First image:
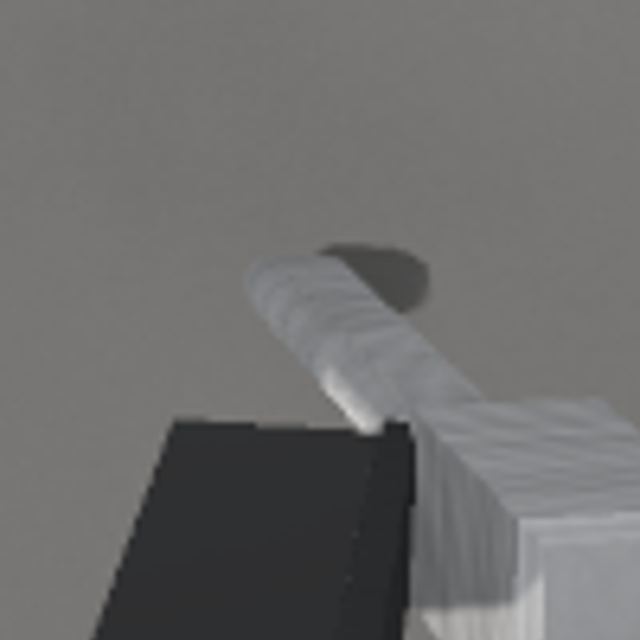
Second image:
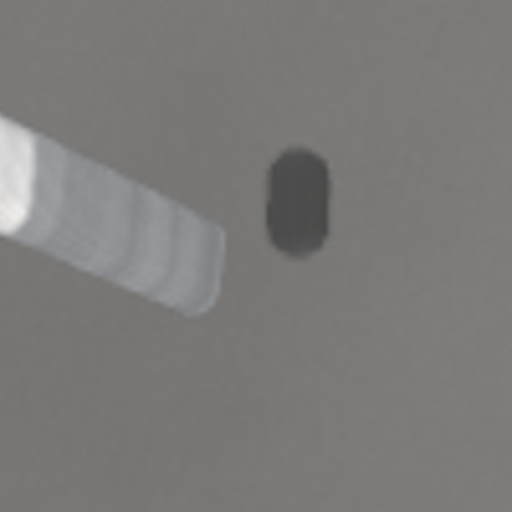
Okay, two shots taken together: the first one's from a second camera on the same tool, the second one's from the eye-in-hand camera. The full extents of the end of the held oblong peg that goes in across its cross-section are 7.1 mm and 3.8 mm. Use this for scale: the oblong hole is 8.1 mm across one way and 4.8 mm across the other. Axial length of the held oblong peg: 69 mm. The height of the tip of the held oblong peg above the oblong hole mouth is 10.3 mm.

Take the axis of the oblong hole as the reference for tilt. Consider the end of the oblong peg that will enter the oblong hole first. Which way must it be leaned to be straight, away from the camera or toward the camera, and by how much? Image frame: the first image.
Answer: Toward the camera, 15°
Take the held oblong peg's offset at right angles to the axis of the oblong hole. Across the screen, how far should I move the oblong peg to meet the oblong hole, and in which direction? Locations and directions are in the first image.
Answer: 4.6 mm to the right
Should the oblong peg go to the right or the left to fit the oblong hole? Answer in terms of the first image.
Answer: It should go to the right.
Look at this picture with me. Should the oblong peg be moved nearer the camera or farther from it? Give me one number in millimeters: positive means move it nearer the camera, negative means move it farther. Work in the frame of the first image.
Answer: -3.3 mm
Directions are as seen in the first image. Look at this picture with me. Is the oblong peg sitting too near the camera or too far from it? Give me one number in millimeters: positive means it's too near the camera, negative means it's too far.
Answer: +3.3 mm
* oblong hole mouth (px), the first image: (369,281)
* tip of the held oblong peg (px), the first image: (297,284)
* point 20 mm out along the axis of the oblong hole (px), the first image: (340,410)
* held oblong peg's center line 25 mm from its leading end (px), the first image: (390,380)
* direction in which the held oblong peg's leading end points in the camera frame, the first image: [-0.36, -0.19, 0.91]
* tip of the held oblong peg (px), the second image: (199,266)
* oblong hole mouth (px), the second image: (296,203)
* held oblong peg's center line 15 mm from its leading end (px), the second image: (84,213)
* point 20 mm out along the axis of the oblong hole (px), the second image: (206,219)
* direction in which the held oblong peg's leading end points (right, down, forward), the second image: [0.36, 0.32, 0.87]
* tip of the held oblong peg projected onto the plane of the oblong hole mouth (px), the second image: (245,255)
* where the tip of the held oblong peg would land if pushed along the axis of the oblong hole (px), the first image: (314,222)
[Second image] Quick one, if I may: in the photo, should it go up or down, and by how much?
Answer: Up, 3.1 mm
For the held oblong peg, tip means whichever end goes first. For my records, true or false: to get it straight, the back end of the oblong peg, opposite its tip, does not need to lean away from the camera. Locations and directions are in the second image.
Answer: True
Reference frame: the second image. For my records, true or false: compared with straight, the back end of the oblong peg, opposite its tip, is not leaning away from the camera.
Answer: False
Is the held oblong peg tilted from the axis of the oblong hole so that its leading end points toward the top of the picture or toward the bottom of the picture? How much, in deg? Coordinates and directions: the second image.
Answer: 20 deg down
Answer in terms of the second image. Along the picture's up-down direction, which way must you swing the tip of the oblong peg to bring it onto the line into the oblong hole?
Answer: Upward
